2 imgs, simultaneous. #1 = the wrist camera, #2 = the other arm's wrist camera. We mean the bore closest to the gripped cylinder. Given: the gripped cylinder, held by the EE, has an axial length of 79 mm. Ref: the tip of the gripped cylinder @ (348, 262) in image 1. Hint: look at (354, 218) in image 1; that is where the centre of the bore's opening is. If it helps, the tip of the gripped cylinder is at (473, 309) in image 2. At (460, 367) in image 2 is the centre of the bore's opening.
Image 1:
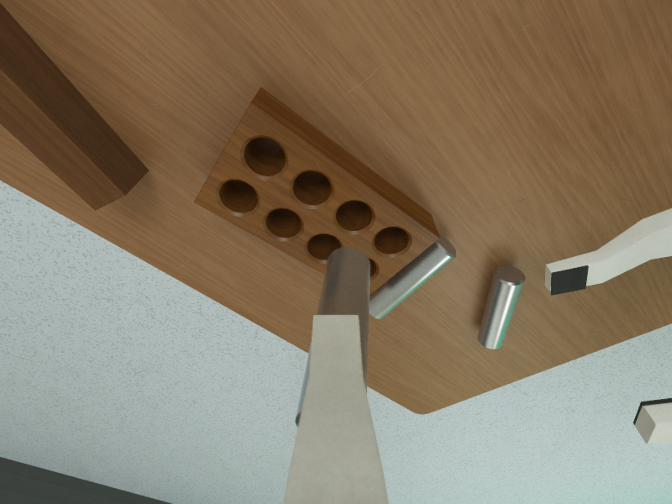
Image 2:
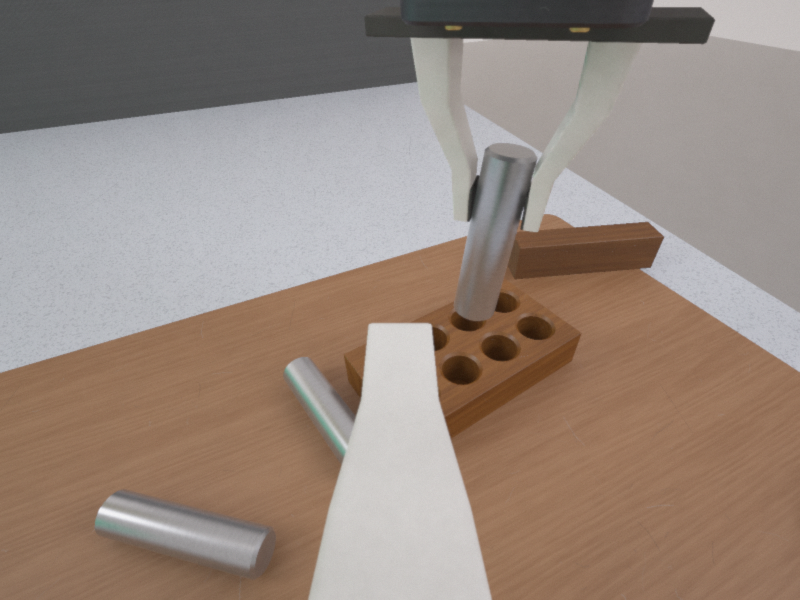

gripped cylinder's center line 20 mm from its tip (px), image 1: (345, 291)
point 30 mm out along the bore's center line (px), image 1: (355, 252)
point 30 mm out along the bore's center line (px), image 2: (464, 329)
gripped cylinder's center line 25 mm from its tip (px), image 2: (483, 267)
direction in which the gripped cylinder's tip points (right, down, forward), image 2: [-0.08, 0.79, 0.61]
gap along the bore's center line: 41 mm
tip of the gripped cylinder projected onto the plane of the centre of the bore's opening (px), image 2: (467, 364)
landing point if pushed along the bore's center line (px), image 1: (347, 213)
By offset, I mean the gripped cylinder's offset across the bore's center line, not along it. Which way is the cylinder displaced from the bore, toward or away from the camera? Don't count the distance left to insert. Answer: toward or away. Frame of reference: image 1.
toward
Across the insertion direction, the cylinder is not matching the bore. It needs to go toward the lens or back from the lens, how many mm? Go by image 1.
Back from the lens, 3 mm.
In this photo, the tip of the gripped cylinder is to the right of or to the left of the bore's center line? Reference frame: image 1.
left
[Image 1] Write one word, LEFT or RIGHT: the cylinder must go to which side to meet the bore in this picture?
RIGHT
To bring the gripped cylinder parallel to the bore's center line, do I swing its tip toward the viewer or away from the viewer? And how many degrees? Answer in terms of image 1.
5° toward
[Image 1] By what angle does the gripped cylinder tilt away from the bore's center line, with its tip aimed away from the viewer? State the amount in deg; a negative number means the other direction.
+5
